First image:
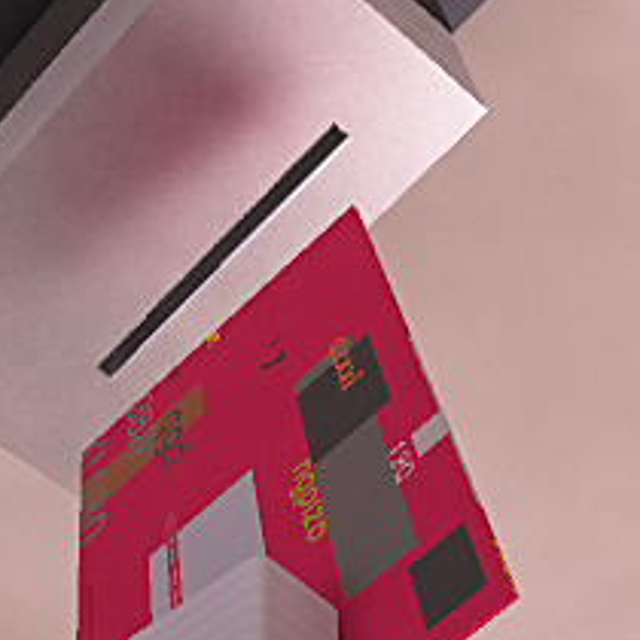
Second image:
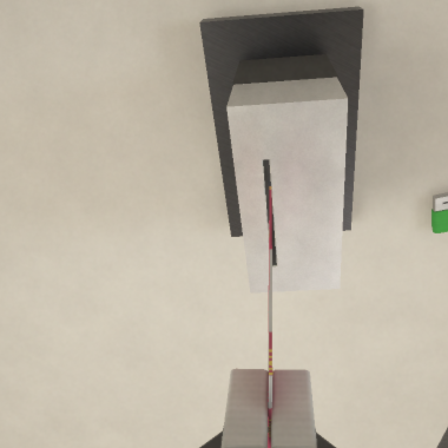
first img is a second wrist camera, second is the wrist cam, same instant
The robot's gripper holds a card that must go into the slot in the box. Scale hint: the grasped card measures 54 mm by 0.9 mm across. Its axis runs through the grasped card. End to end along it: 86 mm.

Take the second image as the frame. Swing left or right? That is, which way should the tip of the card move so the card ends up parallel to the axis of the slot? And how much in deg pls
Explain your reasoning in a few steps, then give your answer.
Tip at [269, 241]
50 mm back along its center line: [269, 331]
If it were straight, that would be at [268, 322]
The difference has a component of 1.0 px right
At about 2.96 px/mm, that's 1.0 / 2.96 = 0.3 mm
Its back end leans asin(0.3 / 50) = 0° that way
So: 0°
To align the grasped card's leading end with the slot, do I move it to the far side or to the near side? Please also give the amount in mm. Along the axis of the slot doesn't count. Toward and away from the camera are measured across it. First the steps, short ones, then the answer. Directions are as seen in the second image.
The second image: tip at [269, 241], slot at [270, 217]
The first image: tip at [214, 334], slot at [216, 258]
Let g be the gap along the axis, d the offset away from the second image's camera, and s the offset to the right in the second image
s ≈ -0.1 mm
In the second image it looks 10.1 mm out along the axis: 0.49 g + 0.87 d = 10.1
In the first image it looks 10.7 mm out along the axis: 0.47 g - 0.62 d - 0.63 s = 10.7
Solving: g = 21.8 mm, d = -0.7 mm
So: far side, 0.7 mm
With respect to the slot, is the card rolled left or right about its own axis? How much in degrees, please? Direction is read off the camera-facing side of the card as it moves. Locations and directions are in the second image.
right, 5°
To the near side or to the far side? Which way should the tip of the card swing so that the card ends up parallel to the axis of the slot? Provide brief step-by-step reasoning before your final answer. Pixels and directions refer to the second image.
Tip at [269, 241]
50 mm back along its center line: [269, 331]
If it were straight, that would be at [268, 322]
The difference has a component of 10.2 px to the far side
At about 2.14 px/mm, that's 10.2 / 2.14 = 4.8 mm
Its back end leans asin(4.8 / 50) = 6° that way, so its tip points to the near side
So: far side
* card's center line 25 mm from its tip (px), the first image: [227, 425]
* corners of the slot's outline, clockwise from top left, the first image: [334, 126], [348, 138], [110, 379], [96, 369]
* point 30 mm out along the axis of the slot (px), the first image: [217, 362]
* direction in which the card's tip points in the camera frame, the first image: [-0.11, -0.44, 0.89]
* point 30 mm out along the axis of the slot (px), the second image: [270, 253]
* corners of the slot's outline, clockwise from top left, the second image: [262, 160], [269, 160], [276, 265], [271, 266]
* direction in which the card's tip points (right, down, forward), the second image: [0.00, -0.69, 0.73]
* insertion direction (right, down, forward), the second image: [0.00, -0.62, 0.79]
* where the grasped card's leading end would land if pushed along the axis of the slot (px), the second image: [270, 216]
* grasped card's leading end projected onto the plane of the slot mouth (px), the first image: [214, 261]
